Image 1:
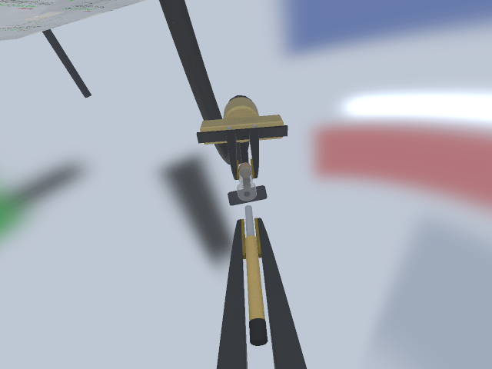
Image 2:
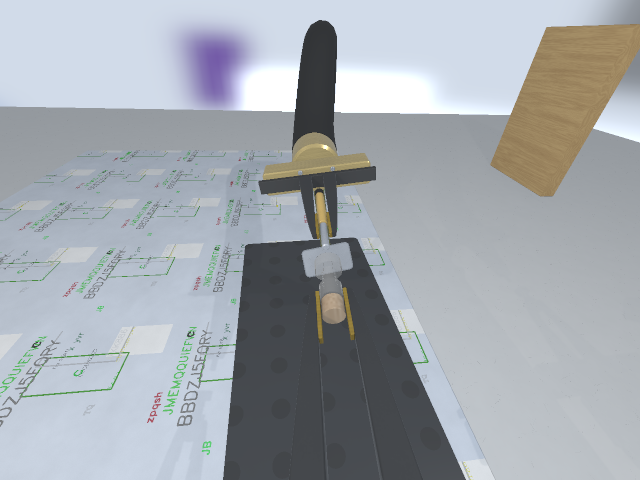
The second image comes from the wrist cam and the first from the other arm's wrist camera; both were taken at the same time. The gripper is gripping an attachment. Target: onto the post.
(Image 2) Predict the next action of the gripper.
Move the attachment 5.3 mm away from the viewer. Then guide it straight on.

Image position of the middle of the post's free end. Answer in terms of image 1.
[248, 207]

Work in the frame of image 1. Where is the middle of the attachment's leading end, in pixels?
[247, 194]

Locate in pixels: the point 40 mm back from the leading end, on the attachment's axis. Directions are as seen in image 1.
[245, 169]

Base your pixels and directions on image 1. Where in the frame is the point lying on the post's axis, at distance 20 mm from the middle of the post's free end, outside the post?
[247, 191]

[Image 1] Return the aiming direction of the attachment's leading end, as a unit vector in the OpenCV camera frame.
[0.05, 0.61, -0.79]

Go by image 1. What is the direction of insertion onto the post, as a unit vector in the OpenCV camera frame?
[0.05, 0.61, -0.79]

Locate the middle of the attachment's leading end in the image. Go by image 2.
[327, 262]

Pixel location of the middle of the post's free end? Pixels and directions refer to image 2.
[325, 247]

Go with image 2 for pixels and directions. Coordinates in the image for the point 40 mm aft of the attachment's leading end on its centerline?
[333, 311]

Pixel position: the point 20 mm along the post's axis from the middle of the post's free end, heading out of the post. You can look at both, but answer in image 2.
[328, 265]

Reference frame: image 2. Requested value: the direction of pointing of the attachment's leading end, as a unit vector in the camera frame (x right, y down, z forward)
[-0.06, -0.59, 0.81]

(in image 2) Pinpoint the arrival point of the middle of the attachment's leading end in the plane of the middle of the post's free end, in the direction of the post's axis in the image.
[324, 242]

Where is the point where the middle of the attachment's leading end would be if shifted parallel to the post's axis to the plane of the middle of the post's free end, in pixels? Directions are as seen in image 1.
[248, 211]

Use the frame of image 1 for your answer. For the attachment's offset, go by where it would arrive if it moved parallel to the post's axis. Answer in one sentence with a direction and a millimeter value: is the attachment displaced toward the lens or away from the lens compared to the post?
It is displaced 5.3 mm away from the lens.

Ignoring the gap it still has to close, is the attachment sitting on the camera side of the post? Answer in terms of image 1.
No
